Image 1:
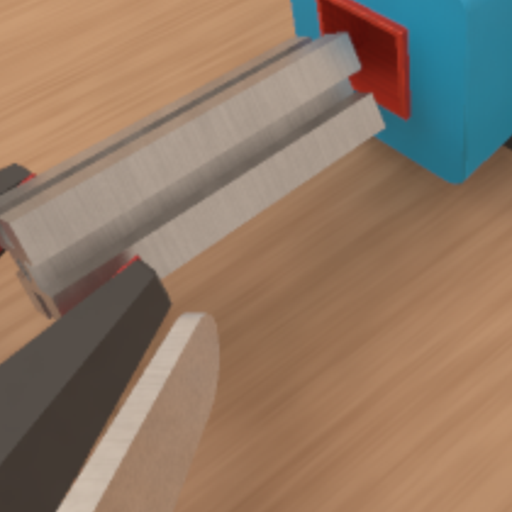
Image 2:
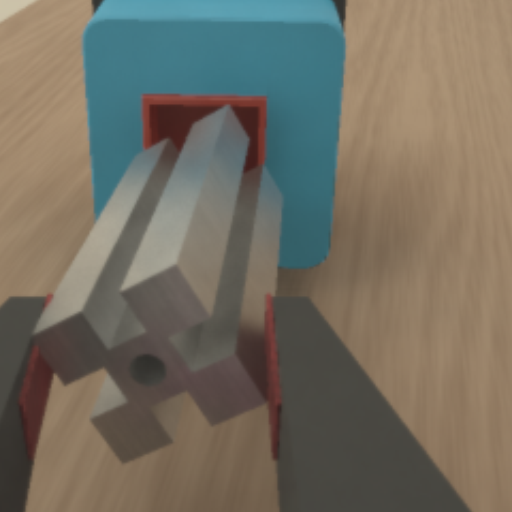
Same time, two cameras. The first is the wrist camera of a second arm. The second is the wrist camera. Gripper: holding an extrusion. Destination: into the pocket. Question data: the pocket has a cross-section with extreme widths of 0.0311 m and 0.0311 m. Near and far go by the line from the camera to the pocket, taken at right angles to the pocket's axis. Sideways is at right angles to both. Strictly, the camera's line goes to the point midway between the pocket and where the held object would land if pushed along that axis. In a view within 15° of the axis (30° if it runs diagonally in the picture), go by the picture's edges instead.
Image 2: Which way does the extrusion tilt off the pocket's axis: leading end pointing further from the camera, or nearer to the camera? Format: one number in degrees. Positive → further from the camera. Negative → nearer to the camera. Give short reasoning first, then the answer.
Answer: If it were straight, the extrusion would be seen about 25° from end-on
It's seen about 21° from end-on
Its tail end leans 25 - 21 = 4° nearer to the camera, so its leading end points further from the camera
Answer: 4

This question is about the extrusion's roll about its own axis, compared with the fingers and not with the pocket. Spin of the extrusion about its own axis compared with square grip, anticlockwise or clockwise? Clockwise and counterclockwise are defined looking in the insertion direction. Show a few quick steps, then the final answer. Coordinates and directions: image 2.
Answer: Across its leading end, its midline runs from [181, 130] to [236, 220]
Square in the fingers, that would run from [209, 123] to [209, 225]
So it's rolled about 31° anticlockwise
Answer: anticlockwise

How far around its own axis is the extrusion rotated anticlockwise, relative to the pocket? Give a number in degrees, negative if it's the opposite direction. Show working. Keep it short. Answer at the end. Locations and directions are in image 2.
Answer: Across its leading end, its midline runs from [181, 130] to [236, 220]
Matched to the pocket, that would run from [209, 123] to [209, 225]
So it's rolled about 31° anticlockwise
Answer: 31

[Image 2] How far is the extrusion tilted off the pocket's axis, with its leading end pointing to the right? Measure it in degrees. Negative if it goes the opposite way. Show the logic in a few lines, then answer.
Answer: Leading end at [209, 176]
50 mm back along its center line: [185, 252]
If it were straight, that would be at [197, 269]
The difference has a component of 14.4 px to the left
At about 4.46 px/mm, that's 14.4 / 4.46 = 3.2 mm
Its tail end leans asin(3.2 / 50) = 4° that way, so its leading end points to the right
Answer: 4

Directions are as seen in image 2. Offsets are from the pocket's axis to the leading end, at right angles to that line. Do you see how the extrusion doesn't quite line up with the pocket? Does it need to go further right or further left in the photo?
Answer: It needs to go further left.

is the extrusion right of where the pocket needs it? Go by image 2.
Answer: yes
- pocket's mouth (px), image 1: [360, 55]
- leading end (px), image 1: [336, 81]
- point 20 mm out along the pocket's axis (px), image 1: [313, 90]
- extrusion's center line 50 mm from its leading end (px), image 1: [196, 165]
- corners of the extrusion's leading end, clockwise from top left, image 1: [290, 37], [346, 32], [385, 127], [327, 123]
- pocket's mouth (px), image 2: [204, 156]
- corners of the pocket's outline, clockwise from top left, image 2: [149, 104], [259, 106], [256, 205], [152, 202]
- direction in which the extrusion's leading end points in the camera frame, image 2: [0.10, -0.40, 0.91]
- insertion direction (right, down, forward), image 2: [0.05, -0.48, 0.88]
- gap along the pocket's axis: 12.7 mm
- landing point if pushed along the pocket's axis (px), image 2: [211, 157]
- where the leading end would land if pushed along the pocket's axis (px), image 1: [365, 59]

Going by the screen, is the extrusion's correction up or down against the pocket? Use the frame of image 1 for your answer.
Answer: The correction is up on the screen.

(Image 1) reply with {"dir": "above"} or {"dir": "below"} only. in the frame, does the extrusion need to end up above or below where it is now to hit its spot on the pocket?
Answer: {"dir": "above"}
